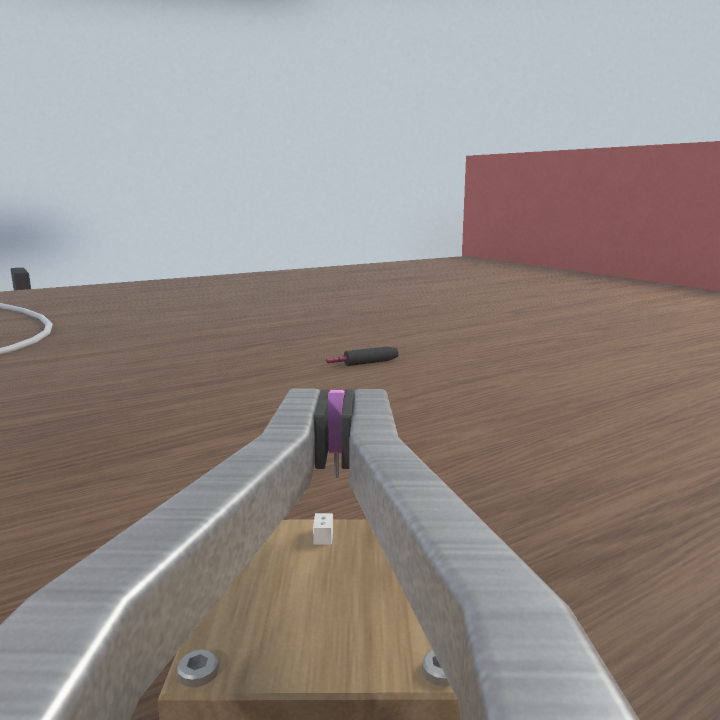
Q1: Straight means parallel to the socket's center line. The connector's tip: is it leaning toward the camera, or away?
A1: toward

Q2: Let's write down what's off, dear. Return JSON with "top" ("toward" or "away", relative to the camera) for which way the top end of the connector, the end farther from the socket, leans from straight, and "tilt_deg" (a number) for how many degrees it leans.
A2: {"top": "away", "tilt_deg": 15}

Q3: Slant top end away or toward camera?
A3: toward

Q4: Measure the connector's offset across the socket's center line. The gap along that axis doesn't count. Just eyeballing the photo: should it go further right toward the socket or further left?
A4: It should go further left.

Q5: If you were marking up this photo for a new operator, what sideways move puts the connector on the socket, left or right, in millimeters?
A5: Left, 3.5 mm

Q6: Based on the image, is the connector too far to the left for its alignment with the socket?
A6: No

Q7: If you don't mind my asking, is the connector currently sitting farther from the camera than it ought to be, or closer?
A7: farther
